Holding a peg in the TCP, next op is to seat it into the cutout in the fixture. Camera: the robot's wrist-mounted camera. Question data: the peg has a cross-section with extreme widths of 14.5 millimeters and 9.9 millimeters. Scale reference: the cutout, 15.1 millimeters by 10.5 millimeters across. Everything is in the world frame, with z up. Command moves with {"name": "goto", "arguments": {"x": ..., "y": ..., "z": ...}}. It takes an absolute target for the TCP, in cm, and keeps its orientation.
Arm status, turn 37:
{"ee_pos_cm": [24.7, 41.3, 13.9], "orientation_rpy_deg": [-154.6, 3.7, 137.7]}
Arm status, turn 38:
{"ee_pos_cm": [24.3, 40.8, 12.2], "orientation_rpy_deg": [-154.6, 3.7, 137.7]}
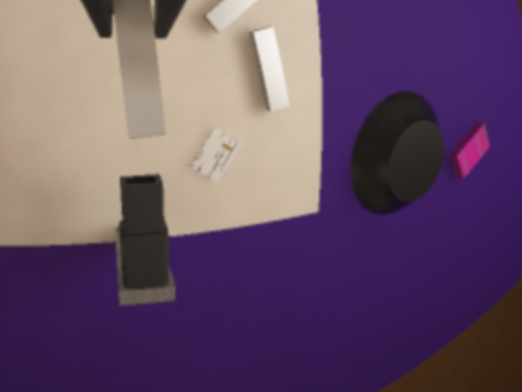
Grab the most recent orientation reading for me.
[-154.6, 3.7, 137.7]
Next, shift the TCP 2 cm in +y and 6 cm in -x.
{"name": "goto", "arguments": {"x": 18.3, "y": 42.8, "z": 12.2}}
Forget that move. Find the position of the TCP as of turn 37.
[24.7, 41.3, 13.9]
